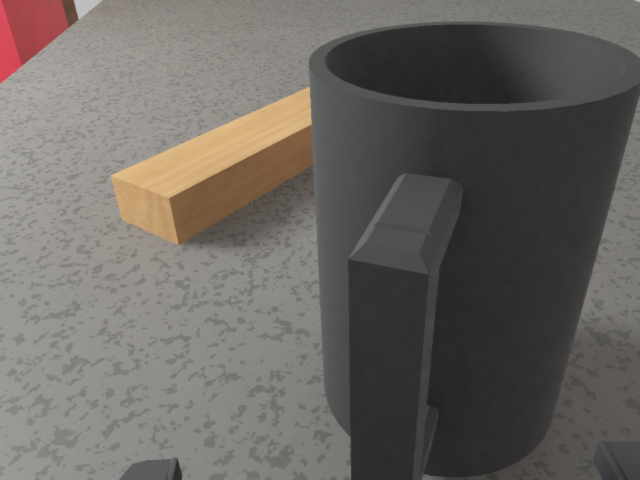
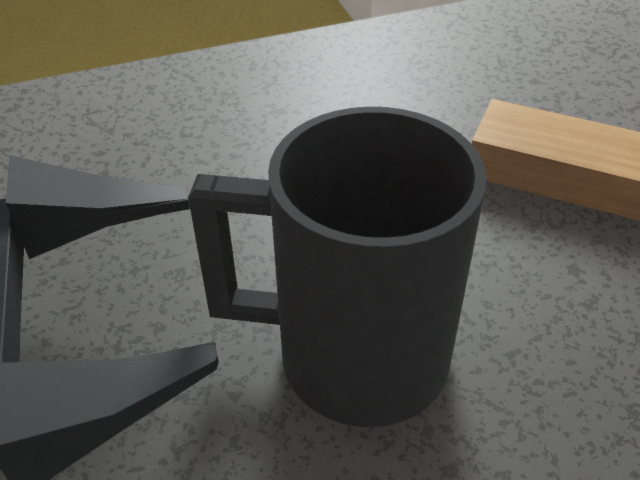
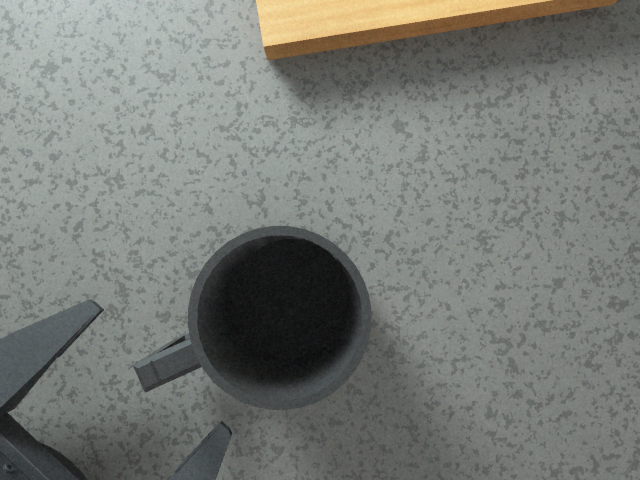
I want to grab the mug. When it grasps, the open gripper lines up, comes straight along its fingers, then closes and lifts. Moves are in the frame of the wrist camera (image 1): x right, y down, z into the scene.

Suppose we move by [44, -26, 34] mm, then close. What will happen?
A finger hits the mug on the way in.

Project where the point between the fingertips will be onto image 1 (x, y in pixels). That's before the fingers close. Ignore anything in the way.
[556, 294]

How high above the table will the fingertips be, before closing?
45 mm
